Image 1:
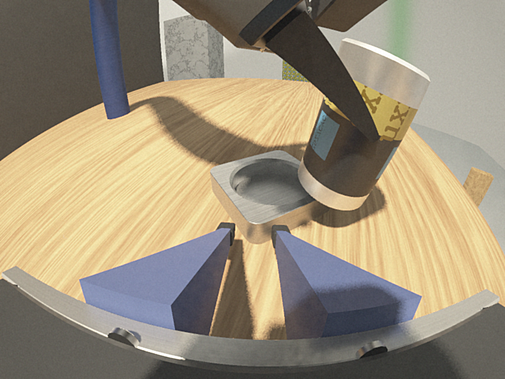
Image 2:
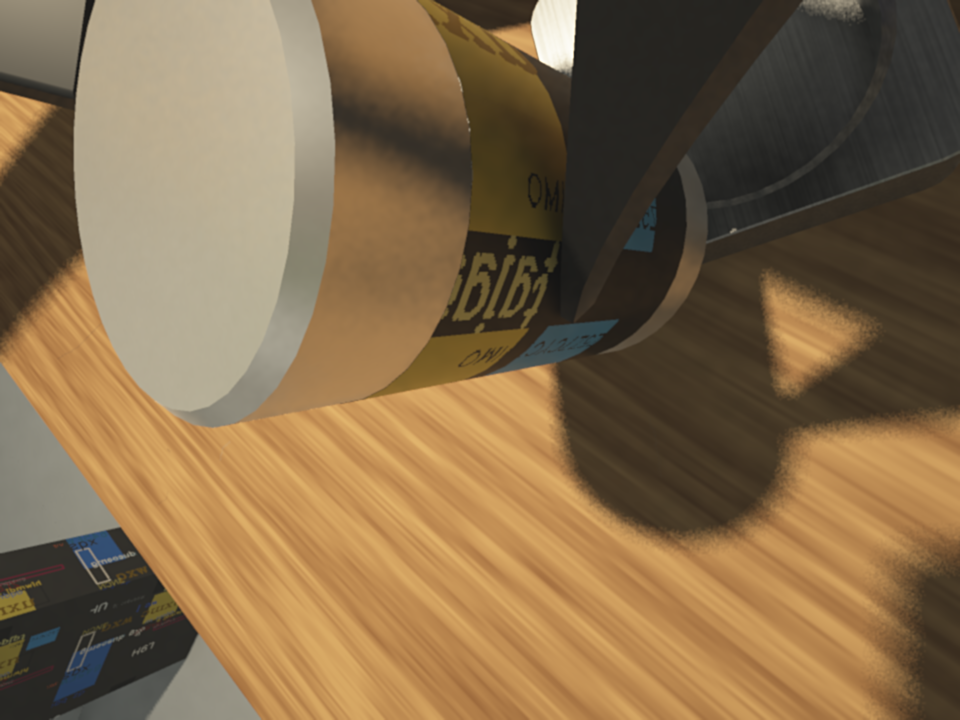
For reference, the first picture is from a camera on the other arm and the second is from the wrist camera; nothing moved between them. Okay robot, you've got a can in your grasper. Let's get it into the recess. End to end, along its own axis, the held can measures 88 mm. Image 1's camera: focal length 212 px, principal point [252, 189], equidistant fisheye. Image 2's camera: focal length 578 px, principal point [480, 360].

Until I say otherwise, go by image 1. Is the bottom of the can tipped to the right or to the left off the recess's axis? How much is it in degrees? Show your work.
Bottom at [331, 184]
50 mm back along its center line: [363, 118]
If it were straight, that would be at [346, 111]
The difference has a component of 16.4 px to the right
At about 1.71 px/mm, that's 16.4 / 1.71 = 9.6 mm
Its top leans asin(9.6 / 50) = 11° that way, so its bottom points to the left
Answer: left, 11°
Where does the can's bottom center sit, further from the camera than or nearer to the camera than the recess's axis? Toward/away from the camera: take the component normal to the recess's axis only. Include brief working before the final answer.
Image 1: bottom at [331, 184], recess at [271, 177]
Image 2: bottom at [592, 237], recess at [715, 61]
Let g be the gap along the axis, d the offset away from image 1's camera, and s the offset to the right in image 1
s ≈ 41.8 mm
In image 1 it looks -1.6 mm out along the axis: 0.84 g + 0.54 d - 0.09 s = -1.6
In image 2 it looks -22.3 mm out along the axis: 0.47 g - 0.61 d - 0.64 s = -22.3
Solving: g = 4.9 mm, d = -3.6 mm
Answer: nearer
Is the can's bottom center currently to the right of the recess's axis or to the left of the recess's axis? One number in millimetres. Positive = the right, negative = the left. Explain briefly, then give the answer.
Bottom at [331, 184], recess at [271, 177]
Gap along the axis ≈ 4.9 mm
Pushed straight in, it lands at [330, 190]
Its miss has a component of 60.0 px to the right
Scale that way ≈ 1.44 px/mm
Offset = 60.0 / 1.44 = 41.7 mm
Answer: 41.7
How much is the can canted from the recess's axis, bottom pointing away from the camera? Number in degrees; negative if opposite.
5
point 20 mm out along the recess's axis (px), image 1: [273, 152]
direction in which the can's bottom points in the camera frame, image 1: [-0.16, 0.71, 0.68]
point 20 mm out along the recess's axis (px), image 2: [700, 6]
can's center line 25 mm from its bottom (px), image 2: [526, 228]
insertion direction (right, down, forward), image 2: [0.49, 0.03, 0.87]
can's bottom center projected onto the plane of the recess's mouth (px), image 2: [599, 242]
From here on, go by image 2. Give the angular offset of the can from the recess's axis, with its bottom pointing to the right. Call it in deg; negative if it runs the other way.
10
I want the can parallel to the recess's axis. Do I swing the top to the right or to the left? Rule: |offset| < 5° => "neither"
right
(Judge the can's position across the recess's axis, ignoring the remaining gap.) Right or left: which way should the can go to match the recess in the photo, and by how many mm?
Right, 24.5 mm
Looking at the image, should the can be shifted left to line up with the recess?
No
